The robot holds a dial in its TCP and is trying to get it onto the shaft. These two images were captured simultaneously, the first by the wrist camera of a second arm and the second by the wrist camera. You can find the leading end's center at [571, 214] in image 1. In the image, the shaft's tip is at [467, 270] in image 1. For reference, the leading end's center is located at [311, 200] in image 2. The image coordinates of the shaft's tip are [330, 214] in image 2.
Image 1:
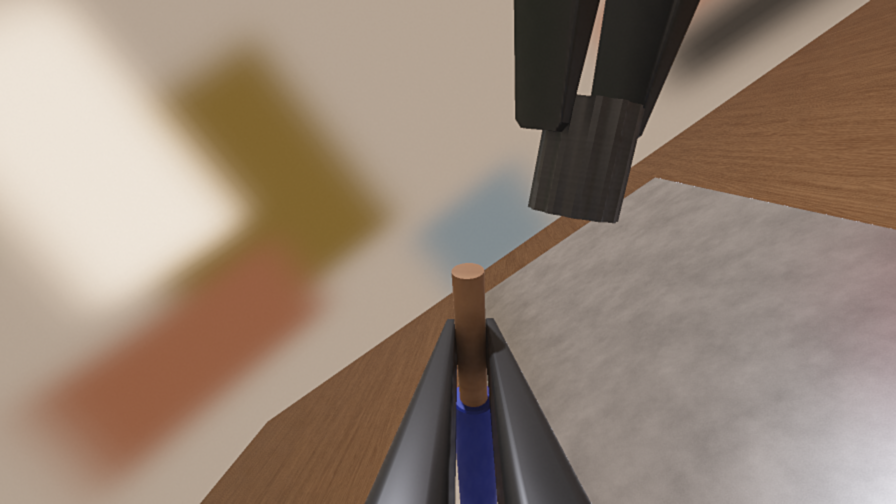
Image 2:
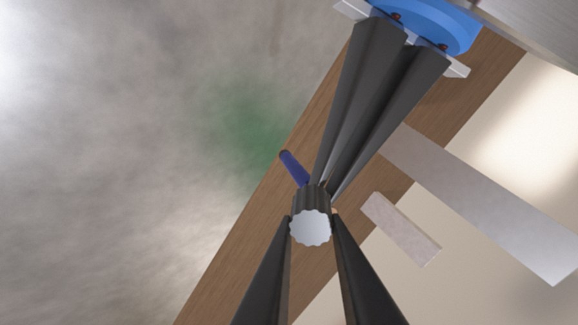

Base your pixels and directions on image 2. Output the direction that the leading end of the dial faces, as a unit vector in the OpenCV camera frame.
[0.09, -0.39, 0.92]
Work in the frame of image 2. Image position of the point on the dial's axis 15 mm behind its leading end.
[311, 217]
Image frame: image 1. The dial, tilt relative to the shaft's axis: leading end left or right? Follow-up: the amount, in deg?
10 degrees left
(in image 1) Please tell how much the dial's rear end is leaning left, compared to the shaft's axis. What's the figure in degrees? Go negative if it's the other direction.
-10
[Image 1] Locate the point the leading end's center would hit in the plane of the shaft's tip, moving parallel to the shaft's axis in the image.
[566, 285]
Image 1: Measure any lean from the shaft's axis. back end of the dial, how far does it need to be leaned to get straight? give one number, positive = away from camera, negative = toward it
-15°
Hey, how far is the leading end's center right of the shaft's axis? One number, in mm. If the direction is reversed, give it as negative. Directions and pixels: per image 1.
24.7
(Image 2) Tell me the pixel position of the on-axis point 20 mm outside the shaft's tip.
[343, 230]
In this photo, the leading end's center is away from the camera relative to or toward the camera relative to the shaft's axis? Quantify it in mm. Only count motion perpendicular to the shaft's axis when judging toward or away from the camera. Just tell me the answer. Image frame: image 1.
6.4 mm toward
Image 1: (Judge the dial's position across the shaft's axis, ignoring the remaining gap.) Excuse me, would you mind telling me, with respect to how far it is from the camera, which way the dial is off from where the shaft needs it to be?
Too near the camera
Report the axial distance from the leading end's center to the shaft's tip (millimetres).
18.4
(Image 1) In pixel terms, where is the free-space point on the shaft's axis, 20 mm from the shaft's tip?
[464, 198]
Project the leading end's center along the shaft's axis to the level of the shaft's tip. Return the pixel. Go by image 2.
[302, 187]
